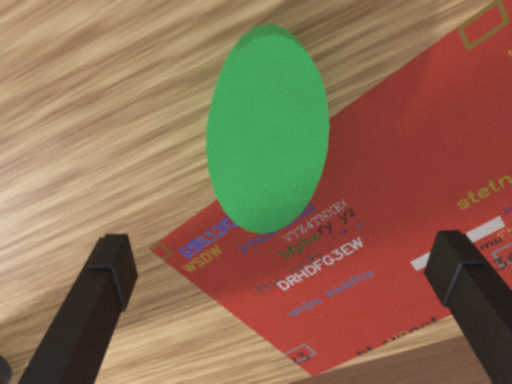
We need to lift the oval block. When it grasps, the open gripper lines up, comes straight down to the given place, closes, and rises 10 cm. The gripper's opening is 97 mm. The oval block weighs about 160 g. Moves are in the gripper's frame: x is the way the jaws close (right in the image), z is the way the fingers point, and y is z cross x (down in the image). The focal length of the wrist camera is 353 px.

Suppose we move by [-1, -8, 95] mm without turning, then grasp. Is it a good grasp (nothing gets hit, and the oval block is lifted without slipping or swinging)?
Yes.

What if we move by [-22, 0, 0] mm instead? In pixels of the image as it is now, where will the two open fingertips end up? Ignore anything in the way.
[67, 256] and [363, 252]

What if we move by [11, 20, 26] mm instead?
[187, 249] and [417, 247]

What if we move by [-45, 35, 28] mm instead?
[64, 273] and [282, 271]

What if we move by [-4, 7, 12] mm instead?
[136, 248] and [400, 245]
